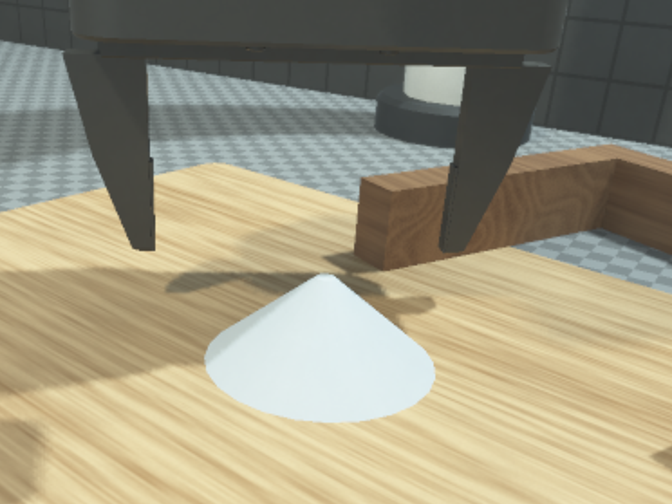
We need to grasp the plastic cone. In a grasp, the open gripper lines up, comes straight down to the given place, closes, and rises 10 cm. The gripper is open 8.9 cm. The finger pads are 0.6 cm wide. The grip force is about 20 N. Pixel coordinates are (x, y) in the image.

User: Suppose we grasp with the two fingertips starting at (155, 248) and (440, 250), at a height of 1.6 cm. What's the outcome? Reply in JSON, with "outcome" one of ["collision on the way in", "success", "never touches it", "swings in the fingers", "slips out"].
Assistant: {"outcome": "never touches it"}
